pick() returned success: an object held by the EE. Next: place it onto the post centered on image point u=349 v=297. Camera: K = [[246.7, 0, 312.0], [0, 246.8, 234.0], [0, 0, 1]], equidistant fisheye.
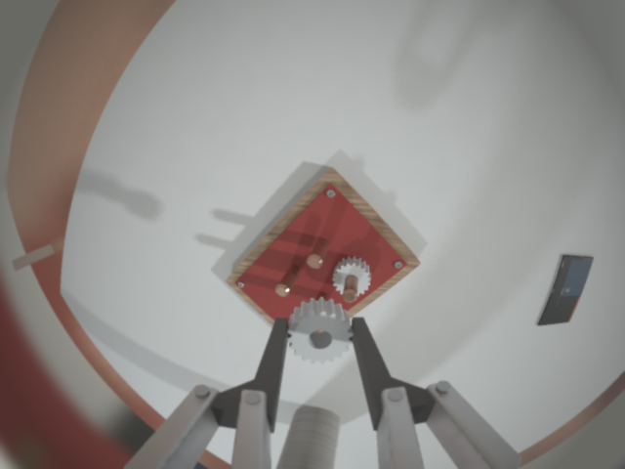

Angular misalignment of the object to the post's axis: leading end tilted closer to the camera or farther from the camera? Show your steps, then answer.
Leading end at (319, 323)
10 mm back along its center line: (320, 335)
If it were straight, that would be at (315, 336)
The difference has a component of 1.9 px closer to the camera
At about 1.66 px/mm, that's 1.9 / 1.66 = 1.1 mm
Its tail end leans asin(1.1 / 10) = 6° that way, so its leading end points farther from the camera
=> Farther
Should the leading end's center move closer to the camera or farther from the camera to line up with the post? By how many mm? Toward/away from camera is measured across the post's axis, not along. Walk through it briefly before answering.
Leading end at (319, 323), post at (349, 297)
Gap along the axis ≈ 47.0 mm
Pushed straight on, it lands at (331, 280)
Its miss has a component of 13.5 px closer to the camera
Scale that way ≈ 1.33 px/mm
Offset = 13.5 / 1.33 = 10.2 mm
=> 10.2 mm farther
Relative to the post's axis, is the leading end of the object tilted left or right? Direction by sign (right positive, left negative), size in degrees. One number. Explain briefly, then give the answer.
Leading end at (319, 323)
10 mm back along its center line: (320, 335)
If it were straight, that would be at (315, 336)
The difference has a component of 4.1 px right
At about 2.24 px/mm, that's 4.1 / 2.24 = 1.8 mm
Its tail end leans asin(1.8 / 10) = 10° that way, so its leading end points left
=> -10
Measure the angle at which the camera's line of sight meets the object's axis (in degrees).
32
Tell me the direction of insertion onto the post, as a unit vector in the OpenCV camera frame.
[0.19, -0.28, 0.94]
